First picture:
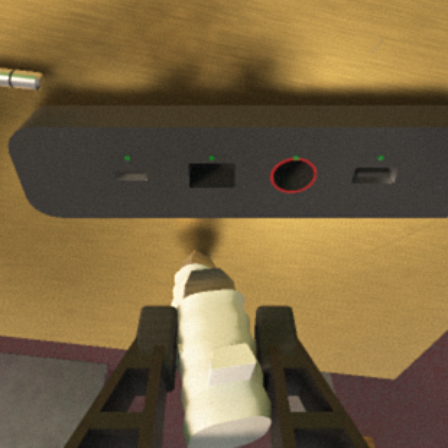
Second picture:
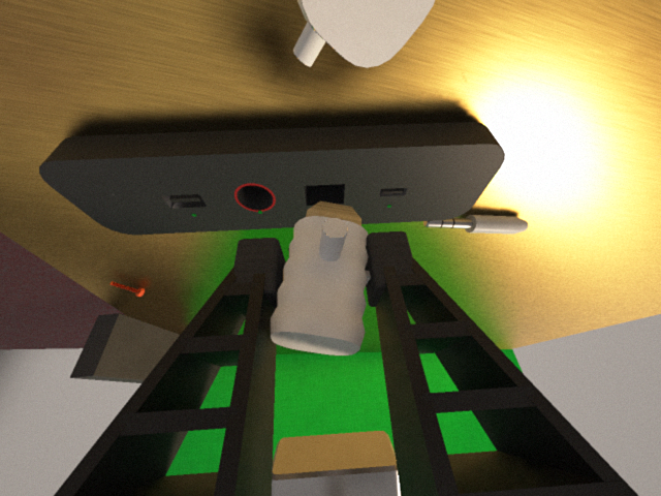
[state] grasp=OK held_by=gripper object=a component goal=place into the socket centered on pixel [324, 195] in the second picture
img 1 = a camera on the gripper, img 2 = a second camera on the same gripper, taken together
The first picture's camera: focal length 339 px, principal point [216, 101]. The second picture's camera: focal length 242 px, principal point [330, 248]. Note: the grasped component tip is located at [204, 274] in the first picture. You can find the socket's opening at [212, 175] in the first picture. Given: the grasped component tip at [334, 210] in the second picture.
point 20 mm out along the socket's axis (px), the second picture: [327, 230]
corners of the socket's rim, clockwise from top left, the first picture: [188, 163], [235, 163], [234, 187], [189, 187]
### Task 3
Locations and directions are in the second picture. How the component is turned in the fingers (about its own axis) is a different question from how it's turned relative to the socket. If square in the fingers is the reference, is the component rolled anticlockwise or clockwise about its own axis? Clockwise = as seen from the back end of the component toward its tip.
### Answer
clockwise
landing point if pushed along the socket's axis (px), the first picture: [206, 212]
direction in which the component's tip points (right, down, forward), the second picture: [0.12, -0.83, 0.55]
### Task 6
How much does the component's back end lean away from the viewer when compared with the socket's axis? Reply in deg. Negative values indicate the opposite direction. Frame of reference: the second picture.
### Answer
-1
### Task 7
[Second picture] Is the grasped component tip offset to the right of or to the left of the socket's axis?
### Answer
right
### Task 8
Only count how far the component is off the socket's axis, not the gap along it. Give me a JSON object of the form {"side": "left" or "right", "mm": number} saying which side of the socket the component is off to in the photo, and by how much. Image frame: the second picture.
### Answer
{"side": "right", "mm": 3.3}
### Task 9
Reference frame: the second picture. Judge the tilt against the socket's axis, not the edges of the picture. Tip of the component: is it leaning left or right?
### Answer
Right.
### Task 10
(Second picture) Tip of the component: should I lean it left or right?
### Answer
Left.
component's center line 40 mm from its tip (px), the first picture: [228, 425]
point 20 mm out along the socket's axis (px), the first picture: [211, 216]
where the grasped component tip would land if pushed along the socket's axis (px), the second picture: [329, 157]
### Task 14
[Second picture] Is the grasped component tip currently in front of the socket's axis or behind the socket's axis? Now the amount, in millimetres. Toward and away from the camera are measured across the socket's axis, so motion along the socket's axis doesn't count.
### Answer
in front, 20.3 mm
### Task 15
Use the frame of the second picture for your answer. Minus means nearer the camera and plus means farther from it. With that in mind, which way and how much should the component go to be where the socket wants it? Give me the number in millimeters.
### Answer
+20.3 mm
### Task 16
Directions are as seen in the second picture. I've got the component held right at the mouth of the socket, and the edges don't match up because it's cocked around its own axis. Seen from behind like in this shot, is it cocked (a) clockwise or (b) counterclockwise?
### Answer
a
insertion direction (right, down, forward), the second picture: [-0.06, -0.84, 0.54]
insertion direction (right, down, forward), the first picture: [0.00, -0.50, 0.87]
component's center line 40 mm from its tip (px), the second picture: [315, 337]
